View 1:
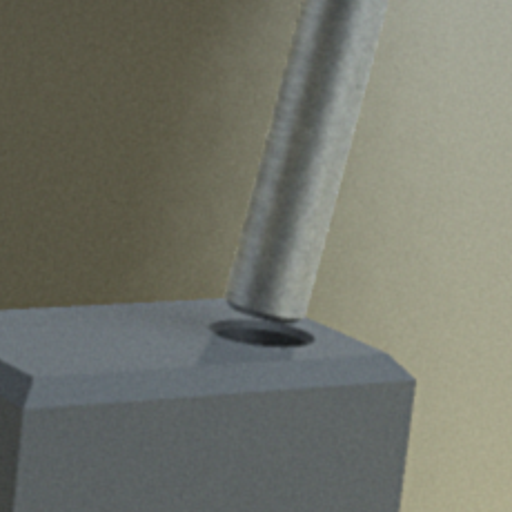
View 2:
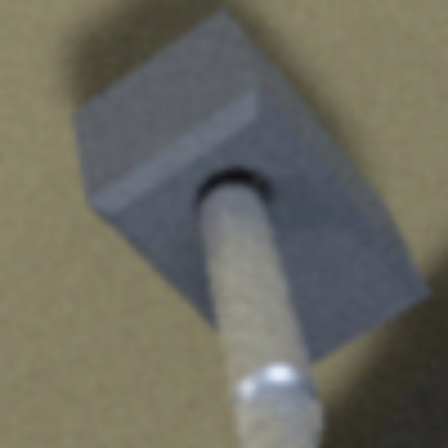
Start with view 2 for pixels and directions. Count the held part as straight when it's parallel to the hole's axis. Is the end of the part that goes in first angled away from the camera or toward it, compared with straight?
away

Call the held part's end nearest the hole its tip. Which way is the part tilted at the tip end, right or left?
Right
